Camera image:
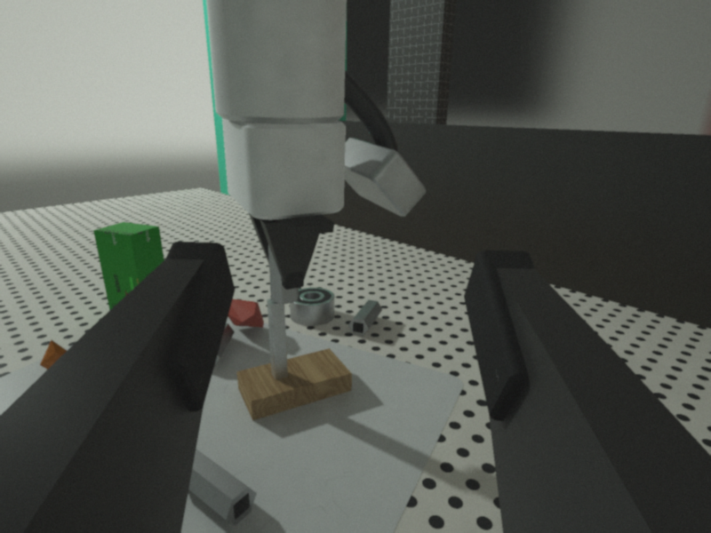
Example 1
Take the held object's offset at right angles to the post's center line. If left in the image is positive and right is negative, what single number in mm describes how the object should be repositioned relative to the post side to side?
+6 mm
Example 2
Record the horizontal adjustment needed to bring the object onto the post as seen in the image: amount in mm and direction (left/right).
6 mm left
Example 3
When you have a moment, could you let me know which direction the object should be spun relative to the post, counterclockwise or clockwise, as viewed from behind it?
Clockwise
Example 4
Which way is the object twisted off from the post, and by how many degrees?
Counterclockwise, 31.0°
